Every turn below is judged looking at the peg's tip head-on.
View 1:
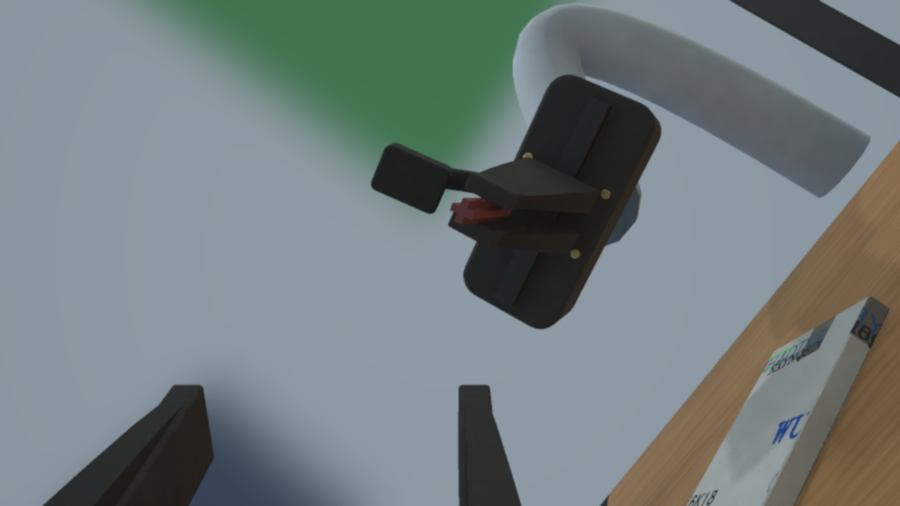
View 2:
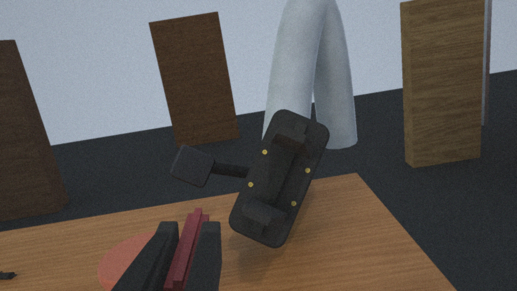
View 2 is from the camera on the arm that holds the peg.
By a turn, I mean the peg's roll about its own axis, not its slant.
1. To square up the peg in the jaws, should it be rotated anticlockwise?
no
